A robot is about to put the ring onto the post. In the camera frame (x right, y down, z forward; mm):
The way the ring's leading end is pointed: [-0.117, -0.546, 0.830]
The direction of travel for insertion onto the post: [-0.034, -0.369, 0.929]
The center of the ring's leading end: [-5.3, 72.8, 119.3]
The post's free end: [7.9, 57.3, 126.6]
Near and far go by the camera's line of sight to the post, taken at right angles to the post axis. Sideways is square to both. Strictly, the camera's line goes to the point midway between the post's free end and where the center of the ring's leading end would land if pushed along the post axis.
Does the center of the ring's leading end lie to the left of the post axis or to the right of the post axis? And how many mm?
Left, 14 mm

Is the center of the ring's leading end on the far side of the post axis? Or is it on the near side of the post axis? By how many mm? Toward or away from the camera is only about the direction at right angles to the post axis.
Far side, 11 mm

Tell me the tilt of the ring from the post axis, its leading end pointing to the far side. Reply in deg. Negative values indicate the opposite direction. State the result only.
-11.8

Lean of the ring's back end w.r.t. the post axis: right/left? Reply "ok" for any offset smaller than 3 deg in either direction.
Right
